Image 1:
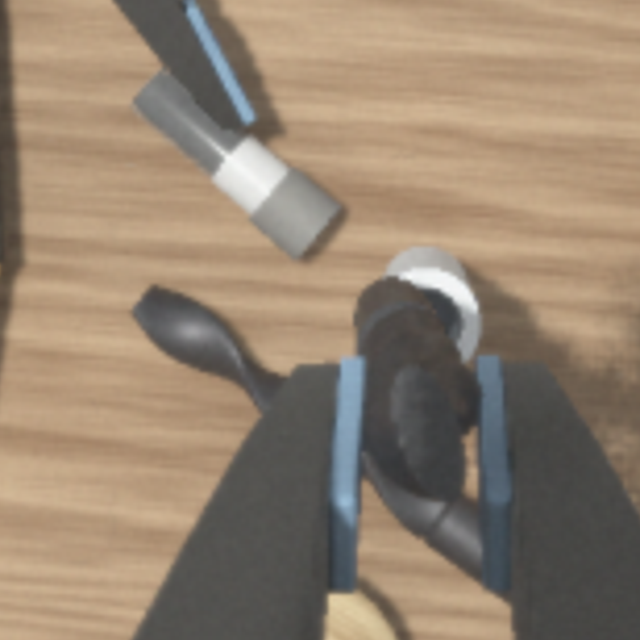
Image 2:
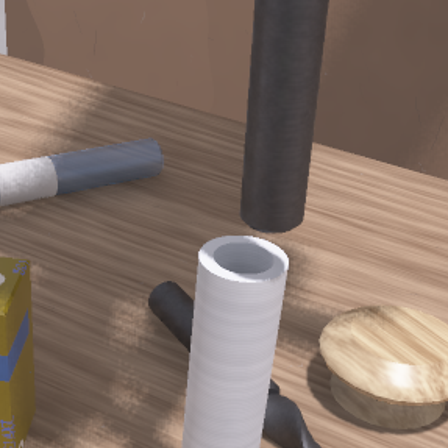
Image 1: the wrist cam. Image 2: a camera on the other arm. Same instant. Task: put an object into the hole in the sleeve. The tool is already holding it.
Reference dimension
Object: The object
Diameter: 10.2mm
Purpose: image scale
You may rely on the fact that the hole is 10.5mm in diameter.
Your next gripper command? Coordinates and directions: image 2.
Tilt the object's rear end 2° right, pivoting on its leading end. Shift the object 3.7 mm left and 3.5 mm to the far side. Then slide it straight in.
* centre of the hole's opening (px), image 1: x=425, y=325
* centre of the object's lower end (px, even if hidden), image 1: x=391, y=315
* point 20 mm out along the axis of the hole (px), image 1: x=426, y=339
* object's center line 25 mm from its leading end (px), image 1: x=396, y=331
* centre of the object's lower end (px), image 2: x=271, y=221
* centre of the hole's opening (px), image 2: x=243, y=257
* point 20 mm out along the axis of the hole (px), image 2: x=257, y=148
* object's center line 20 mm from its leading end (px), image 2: x=282, y=101
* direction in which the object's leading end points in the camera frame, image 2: [-0.02, 0.81, 0.59]
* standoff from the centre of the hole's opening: 9.4 mm
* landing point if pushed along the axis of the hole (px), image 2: x=264, y=271
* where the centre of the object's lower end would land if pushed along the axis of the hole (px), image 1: x=392, y=309

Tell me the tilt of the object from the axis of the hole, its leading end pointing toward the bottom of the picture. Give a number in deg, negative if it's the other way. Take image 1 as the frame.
+1

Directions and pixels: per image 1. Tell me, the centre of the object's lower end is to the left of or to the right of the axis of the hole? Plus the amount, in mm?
4.6 mm left
